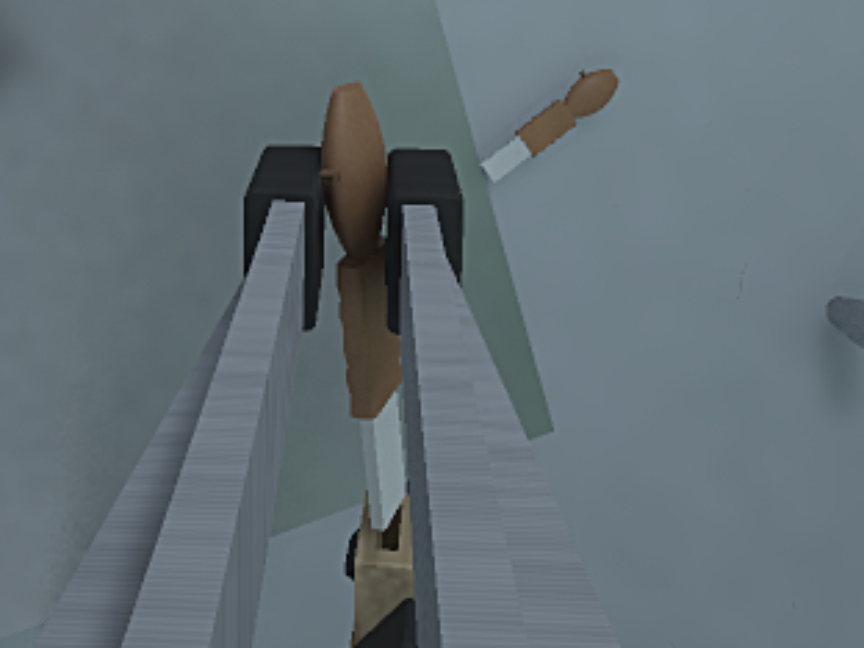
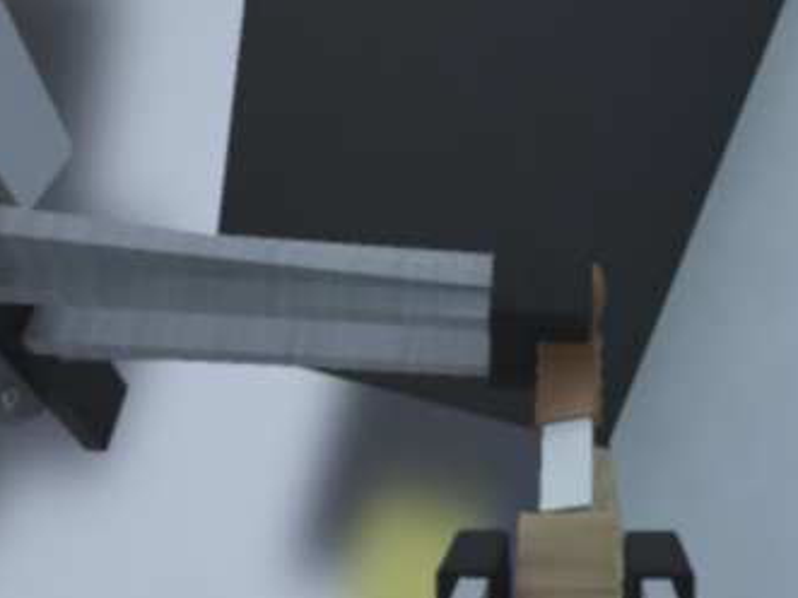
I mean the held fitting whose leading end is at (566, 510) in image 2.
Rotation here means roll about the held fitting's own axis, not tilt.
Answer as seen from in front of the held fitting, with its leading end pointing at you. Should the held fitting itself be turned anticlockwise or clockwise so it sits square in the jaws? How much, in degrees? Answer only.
23° clockwise
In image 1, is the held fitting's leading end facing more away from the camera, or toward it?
away
